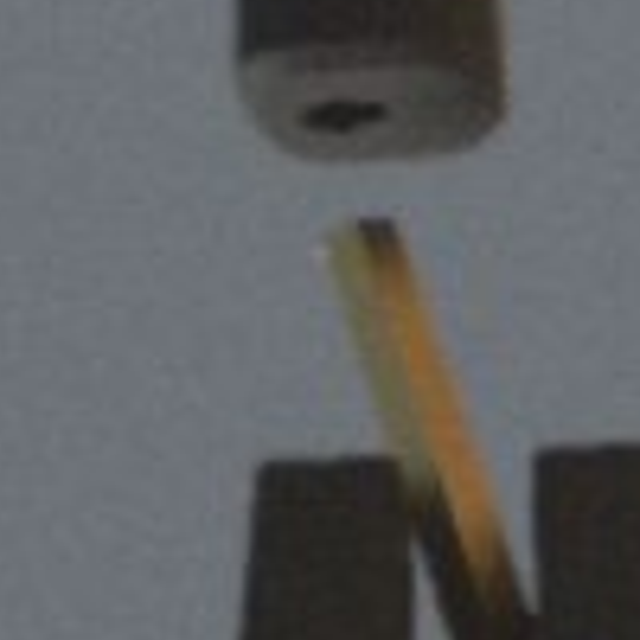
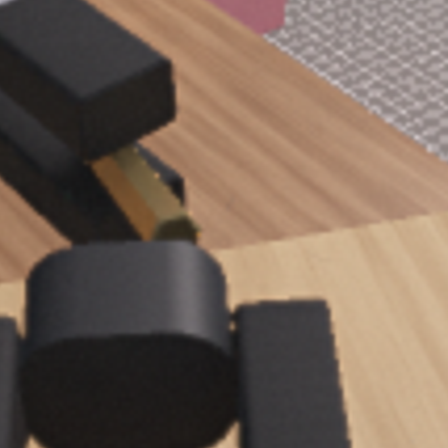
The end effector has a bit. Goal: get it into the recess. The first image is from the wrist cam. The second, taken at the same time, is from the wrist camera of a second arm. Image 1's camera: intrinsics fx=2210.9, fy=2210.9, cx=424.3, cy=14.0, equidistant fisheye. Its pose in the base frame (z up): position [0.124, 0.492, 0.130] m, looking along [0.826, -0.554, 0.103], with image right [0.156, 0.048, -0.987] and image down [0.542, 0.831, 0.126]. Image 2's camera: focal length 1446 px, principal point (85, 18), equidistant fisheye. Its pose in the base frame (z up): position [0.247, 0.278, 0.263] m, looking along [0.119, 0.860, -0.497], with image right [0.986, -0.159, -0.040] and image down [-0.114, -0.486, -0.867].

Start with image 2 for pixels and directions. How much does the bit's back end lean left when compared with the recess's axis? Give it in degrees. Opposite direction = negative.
16
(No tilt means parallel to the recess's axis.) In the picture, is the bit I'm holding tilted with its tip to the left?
No
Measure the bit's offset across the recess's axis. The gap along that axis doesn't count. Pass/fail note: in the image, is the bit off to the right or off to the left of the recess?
Off to the right
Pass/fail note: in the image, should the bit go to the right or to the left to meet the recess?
To the left
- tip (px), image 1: (359, 238)
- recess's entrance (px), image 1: (346, 117)
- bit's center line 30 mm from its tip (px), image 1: (468, 565)
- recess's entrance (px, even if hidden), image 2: (121, 286)
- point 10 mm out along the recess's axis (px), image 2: (121, 229)
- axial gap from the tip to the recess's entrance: 8 mm
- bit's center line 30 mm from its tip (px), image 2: (111, 154)
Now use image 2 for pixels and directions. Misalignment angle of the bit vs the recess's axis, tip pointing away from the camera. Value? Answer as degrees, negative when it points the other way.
-17
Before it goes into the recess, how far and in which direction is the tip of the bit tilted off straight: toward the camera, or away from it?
17° toward the camera
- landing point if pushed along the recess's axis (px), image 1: (357, 145)
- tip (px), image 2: (176, 238)
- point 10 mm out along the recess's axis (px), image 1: (349, 241)
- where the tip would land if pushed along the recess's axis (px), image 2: (178, 282)
